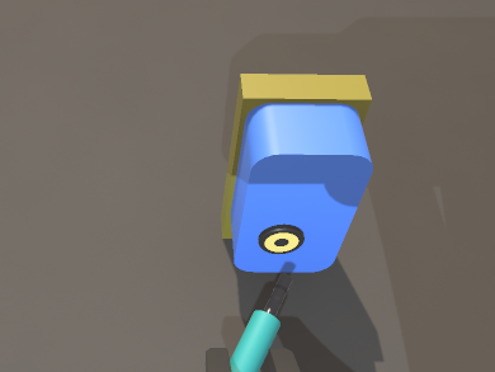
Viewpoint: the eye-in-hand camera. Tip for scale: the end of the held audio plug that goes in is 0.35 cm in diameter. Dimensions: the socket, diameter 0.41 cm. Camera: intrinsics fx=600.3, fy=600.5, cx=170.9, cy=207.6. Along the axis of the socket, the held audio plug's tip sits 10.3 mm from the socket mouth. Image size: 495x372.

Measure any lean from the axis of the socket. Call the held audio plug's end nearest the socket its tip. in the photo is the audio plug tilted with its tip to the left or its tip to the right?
right
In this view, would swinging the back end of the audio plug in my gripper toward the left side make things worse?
Yes
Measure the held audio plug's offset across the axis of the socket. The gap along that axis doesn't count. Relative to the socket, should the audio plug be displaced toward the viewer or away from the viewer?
Toward the viewer
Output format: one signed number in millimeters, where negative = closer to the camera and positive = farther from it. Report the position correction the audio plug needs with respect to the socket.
-1
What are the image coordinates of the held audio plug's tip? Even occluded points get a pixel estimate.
(287, 275)
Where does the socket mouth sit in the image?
(281, 242)
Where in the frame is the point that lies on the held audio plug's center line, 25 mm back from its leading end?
(249, 354)
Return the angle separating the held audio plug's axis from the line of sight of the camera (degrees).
63°
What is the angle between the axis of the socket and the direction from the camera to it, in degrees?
56°
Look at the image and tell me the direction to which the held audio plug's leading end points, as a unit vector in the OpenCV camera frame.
[0.47, -0.76, 0.45]
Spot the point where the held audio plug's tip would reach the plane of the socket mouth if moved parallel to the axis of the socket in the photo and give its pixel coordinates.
(283, 244)
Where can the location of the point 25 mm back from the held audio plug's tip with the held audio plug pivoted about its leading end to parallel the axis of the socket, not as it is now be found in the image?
(299, 362)
